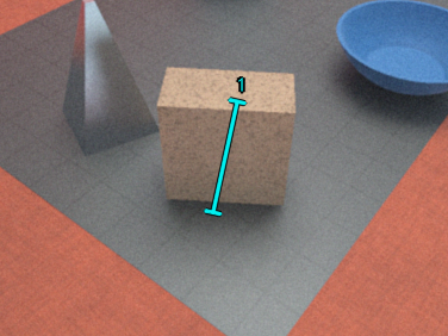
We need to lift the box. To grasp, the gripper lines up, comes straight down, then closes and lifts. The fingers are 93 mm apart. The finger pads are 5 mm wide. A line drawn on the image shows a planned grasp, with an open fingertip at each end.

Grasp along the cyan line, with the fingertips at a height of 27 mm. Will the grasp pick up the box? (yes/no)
yes
